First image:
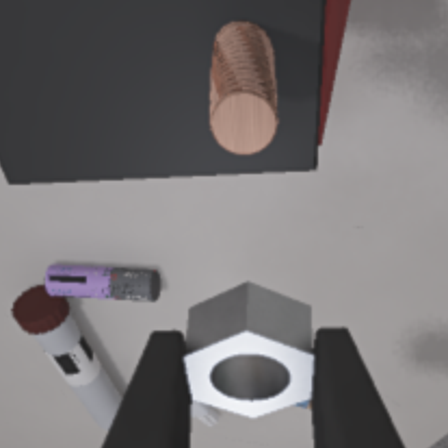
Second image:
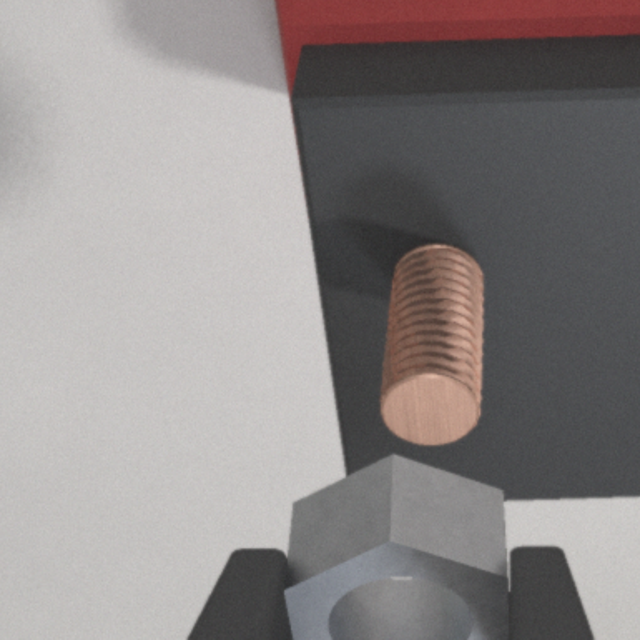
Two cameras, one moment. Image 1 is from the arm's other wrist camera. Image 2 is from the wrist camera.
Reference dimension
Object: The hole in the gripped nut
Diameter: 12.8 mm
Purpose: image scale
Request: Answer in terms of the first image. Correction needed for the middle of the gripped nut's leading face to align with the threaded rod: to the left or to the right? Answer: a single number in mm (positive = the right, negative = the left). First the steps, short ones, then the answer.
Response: Leading end at [251, 328], threaded rod at [244, 125]
Gap along the axis ≈ 32.0 mm
Pushed straight on, it lands at [248, 202]
Its miss has a component of 2.9 px to the right
Scale that way ≈ 5.45 px/mm
Offset = 2.9 / 5.45 = 0.5 mm
=> -0.5
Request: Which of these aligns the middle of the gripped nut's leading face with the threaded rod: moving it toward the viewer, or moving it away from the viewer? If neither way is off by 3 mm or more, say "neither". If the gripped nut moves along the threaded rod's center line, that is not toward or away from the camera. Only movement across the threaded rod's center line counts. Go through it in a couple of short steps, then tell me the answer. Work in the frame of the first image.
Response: The first image: leading end at [251, 328], threaded rod at [244, 125]
The second image: leading end at [403, 534], threaded rod at [429, 412]
Let g be the gap along the axis, d the offset away from the first image's camera, and s the offset to the right in the first image
s ≈ 0.5 mm
In the first image it looks 30.2 mm out along the axis: 0.52 g + 0.85 d = 30.2
In the second image it looks 11.4 mm out along the axis: 0.71 g - 0.7 d + 0.06 s = 11.4
Solving: g = 31.8 mm, d = 16.1 mm
=> Toward
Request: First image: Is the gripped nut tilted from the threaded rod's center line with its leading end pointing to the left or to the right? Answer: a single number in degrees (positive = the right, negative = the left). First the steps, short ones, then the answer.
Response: Leading end at [251, 328]
10 mm back along its center line: [250, 377]
If it were straight, that would be at [252, 377]
The difference has a component of 2.3 px to the left
At about 6.41 px/mm, that's 2.3 / 6.41 = 0.4 mm
Its rear end leans asin(0.4 / 10) = 2° that way, so its leading end points to the right
=> 2
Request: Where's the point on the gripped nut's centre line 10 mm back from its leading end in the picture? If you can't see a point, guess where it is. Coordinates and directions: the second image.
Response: [400, 622]
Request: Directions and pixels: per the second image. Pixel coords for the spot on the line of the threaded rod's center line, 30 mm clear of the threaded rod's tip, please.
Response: [416, 625]
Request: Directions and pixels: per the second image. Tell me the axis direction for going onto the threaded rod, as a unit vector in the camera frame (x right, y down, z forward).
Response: [-0.02, -0.58, 0.81]
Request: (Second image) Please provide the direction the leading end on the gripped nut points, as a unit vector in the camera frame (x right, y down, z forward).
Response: [-0.06, -0.58, 0.81]
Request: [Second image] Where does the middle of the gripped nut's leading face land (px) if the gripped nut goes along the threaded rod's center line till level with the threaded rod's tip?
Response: [419, 308]
